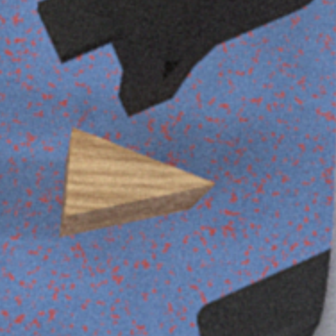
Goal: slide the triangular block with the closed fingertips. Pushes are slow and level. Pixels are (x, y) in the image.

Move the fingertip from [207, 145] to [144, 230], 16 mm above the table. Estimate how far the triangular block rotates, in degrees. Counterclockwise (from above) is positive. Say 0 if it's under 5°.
-62
